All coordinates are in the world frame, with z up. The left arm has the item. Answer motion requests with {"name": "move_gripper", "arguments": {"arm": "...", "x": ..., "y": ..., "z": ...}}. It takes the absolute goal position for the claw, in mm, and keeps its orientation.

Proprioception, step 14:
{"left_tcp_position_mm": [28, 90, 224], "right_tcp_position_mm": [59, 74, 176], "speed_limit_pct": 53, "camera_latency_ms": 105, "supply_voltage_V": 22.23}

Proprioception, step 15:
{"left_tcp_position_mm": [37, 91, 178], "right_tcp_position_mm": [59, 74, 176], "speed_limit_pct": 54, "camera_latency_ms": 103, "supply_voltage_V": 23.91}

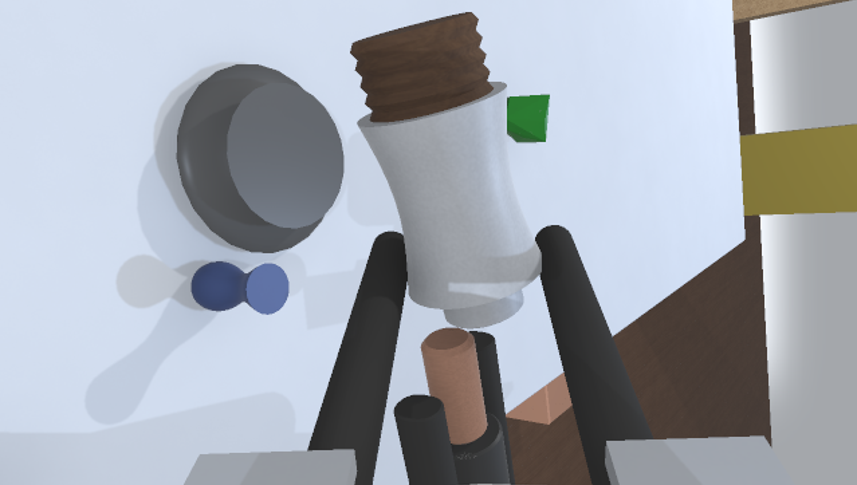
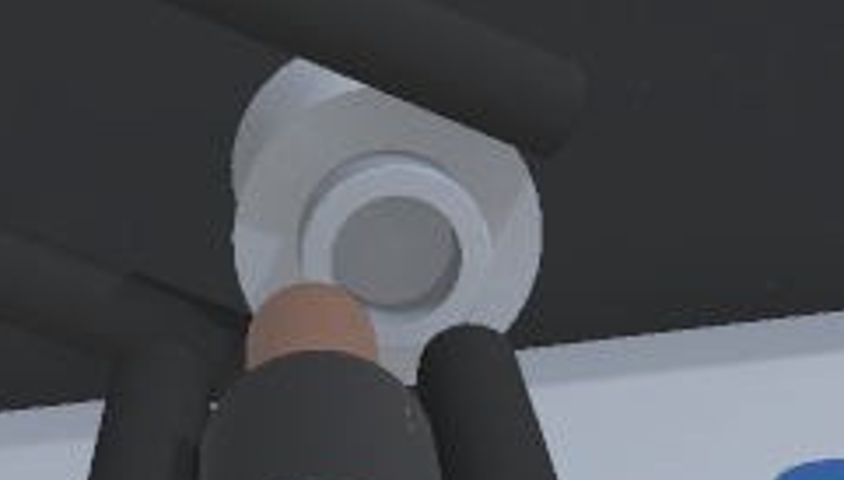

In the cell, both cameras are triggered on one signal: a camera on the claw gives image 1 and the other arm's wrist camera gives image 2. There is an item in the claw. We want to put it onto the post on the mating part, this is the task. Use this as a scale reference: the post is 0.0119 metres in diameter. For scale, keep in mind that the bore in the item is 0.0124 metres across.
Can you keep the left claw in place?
{"name": "move_gripper", "arguments": {"arm": "left", "x": 37, "y": 91, "z": 178}}
